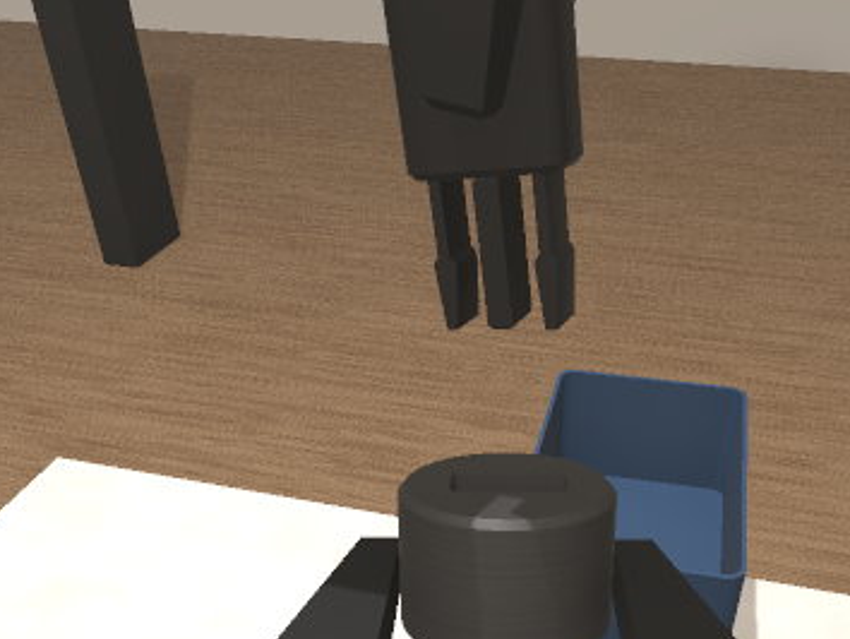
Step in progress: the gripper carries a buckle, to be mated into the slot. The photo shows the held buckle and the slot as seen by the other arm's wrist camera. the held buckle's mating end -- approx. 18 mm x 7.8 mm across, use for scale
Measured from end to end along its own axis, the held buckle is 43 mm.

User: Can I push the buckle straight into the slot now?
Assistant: Not yet. Swing the buckle's back end 6° right and 7° farther from the camera, pivoting on its tip. Twist it 22° counterclockwise, as seen from its back end. Shift the buckle 8.7 mm farther from the camera. Then slide it straight in.

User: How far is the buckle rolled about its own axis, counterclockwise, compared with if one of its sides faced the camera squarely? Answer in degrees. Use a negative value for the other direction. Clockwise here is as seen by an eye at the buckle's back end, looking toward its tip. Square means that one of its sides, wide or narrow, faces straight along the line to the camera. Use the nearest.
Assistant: -23

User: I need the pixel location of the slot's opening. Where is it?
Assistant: x=509, y=482

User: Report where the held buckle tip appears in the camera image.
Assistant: x=511, y=321

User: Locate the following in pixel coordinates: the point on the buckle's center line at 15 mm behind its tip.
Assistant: x=499, y=210

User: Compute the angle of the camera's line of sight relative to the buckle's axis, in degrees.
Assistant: 74

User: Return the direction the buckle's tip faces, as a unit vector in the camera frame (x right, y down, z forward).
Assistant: [0.11, 0.89, 0.44]

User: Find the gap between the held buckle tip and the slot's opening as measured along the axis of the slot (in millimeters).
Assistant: 26.6

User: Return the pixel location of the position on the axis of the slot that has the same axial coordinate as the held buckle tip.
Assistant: x=511, y=312

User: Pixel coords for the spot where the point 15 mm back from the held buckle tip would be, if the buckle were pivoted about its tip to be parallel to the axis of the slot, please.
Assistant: x=512, y=208

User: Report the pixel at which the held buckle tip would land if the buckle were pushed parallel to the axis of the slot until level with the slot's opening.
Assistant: x=508, y=501
